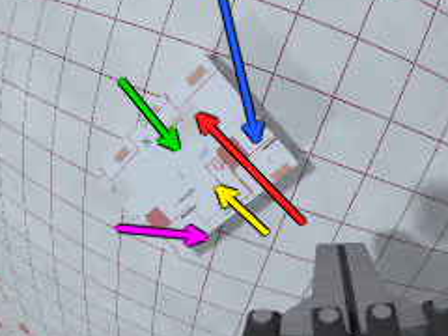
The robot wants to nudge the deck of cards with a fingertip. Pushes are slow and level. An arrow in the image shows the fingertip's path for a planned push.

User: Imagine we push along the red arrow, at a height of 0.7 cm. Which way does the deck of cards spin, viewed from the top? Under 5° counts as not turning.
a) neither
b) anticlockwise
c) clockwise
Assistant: b
